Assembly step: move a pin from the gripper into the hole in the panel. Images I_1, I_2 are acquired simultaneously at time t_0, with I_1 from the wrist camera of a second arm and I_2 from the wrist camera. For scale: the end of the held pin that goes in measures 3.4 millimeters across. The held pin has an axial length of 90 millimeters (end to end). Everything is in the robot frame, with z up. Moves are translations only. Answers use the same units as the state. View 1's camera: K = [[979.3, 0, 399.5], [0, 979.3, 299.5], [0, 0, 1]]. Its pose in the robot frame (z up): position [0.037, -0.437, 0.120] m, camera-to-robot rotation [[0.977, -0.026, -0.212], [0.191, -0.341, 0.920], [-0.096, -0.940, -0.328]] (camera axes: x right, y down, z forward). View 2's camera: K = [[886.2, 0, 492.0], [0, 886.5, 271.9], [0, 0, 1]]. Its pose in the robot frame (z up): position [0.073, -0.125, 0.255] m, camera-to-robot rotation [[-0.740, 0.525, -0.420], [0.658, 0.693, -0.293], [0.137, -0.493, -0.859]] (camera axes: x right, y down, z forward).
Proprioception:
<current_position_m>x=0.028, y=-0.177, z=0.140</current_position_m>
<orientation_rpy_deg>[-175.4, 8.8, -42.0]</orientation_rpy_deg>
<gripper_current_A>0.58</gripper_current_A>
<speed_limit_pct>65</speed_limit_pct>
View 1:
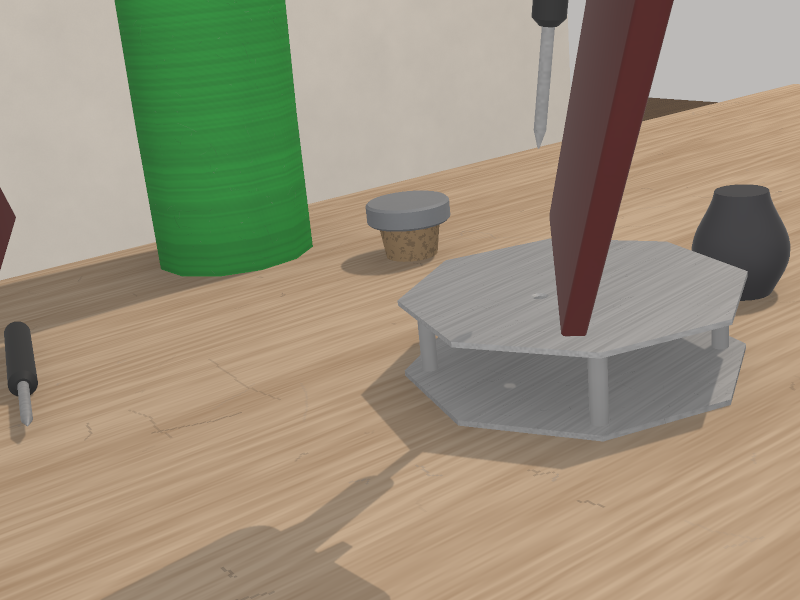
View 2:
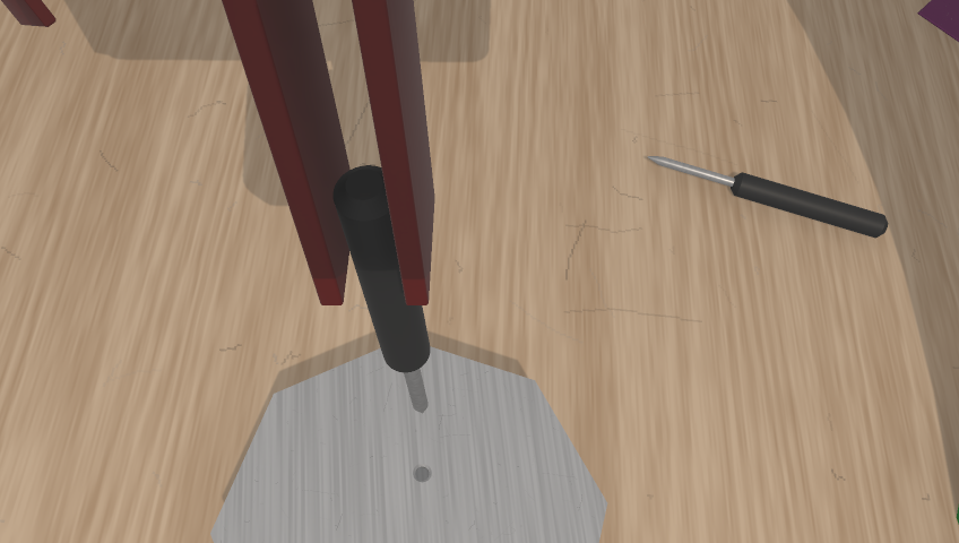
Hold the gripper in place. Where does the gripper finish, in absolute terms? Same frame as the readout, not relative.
x=0.028, y=-0.177, z=0.140

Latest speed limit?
65%
